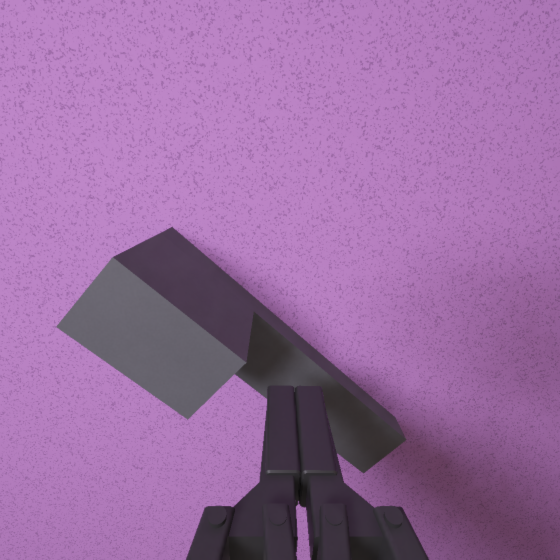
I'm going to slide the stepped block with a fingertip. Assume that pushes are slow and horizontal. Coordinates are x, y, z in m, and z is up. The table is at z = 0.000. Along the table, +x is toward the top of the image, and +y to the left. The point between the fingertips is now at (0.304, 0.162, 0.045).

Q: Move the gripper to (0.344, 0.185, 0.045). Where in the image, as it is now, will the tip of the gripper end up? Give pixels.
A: (231, 307)

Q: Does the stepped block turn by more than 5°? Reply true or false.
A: true
